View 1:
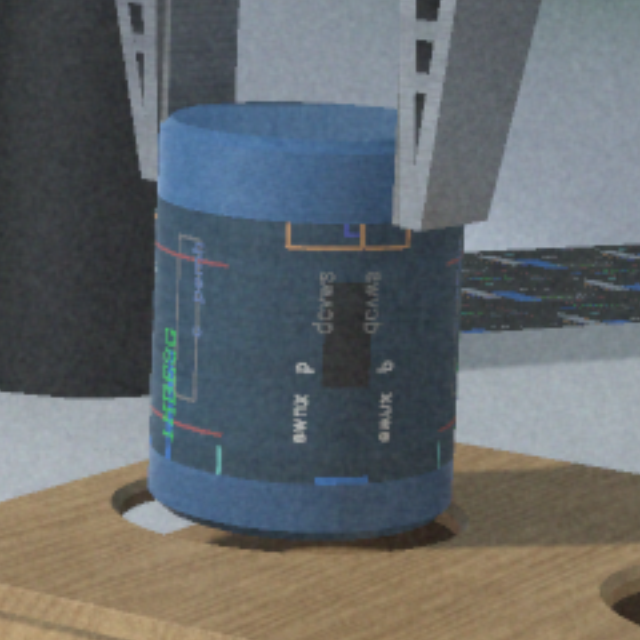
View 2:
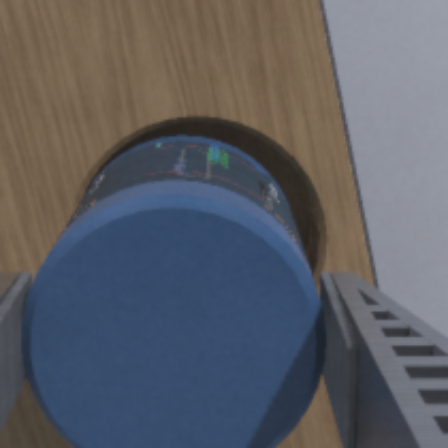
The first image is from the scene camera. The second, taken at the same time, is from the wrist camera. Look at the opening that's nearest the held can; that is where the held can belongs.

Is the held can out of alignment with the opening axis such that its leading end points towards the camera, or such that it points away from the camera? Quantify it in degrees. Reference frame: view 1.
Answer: away, 2°
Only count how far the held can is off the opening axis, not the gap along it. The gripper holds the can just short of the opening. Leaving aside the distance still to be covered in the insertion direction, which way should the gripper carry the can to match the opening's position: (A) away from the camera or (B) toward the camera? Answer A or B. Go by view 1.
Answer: A
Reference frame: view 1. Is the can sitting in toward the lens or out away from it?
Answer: in
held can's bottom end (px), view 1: x=299, y=500
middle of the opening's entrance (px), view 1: x=289, y=508
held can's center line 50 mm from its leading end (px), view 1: x=310, y=224
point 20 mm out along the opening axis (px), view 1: x=295, y=398
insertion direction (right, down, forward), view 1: [-0.05, 0.99, 0.09]
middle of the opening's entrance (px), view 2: x=197, y=244
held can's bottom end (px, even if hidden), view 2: x=184, y=243
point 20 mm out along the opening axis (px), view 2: x=197, y=270
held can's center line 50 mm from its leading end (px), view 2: x=177, y=311
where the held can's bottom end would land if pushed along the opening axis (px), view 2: x=185, y=240
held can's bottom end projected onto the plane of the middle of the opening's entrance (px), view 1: x=298, y=512
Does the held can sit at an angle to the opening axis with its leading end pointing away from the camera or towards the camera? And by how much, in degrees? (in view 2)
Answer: away, 2°
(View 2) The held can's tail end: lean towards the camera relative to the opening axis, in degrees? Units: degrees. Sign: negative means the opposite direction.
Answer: +2
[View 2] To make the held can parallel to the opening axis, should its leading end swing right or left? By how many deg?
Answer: left, 1°
